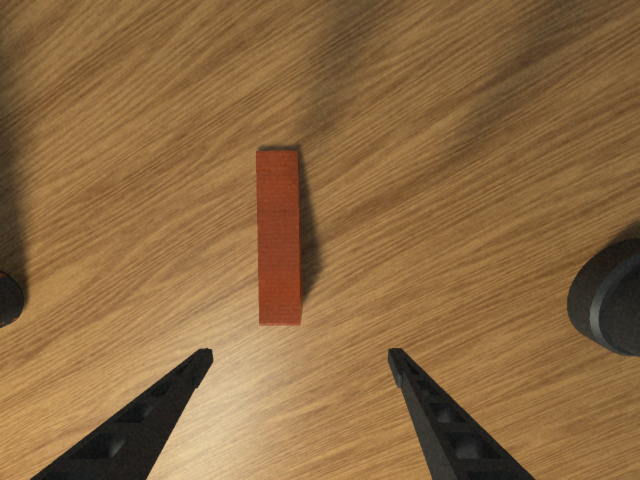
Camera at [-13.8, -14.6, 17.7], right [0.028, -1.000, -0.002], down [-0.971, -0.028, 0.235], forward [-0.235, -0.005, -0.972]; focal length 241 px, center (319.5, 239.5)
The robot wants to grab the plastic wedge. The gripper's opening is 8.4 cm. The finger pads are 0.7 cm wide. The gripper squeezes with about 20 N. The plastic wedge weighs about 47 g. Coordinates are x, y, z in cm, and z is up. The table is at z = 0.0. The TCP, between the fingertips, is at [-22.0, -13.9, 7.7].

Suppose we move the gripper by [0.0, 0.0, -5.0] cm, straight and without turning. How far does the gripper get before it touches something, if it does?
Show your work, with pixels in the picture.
Path of the gripper's tip: [300, 354] to [306, 303]
Height above the table: 7.7 cm to 2.7 cm
Nothing is in the way.
Answer: All the way

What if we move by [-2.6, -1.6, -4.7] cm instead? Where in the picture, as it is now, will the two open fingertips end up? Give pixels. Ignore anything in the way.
[268, 340] and [389, 340]

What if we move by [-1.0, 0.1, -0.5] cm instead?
[216, 365] and [380, 364]

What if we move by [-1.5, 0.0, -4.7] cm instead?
[244, 325] and [366, 324]

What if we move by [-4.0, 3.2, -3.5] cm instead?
[193, 367] and [319, 367]

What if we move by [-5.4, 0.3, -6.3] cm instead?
[248, 358] and [355, 358]

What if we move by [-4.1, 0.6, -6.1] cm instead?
[243, 344] and [353, 344]

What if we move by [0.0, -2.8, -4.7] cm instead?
[285, 306] and [410, 306]
